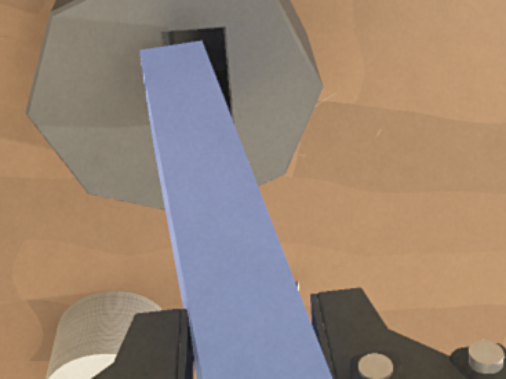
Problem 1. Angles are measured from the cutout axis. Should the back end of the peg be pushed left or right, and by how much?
Left, 9°

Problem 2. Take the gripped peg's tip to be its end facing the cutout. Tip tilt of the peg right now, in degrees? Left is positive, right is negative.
+9°

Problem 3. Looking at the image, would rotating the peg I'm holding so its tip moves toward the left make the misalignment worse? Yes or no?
Yes

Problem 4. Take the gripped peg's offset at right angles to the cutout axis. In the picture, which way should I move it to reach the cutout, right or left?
right

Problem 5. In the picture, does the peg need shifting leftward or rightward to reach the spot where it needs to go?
It needs shifting rightward.

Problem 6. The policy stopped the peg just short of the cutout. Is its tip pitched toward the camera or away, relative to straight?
Its tip is pitched away from the camera.
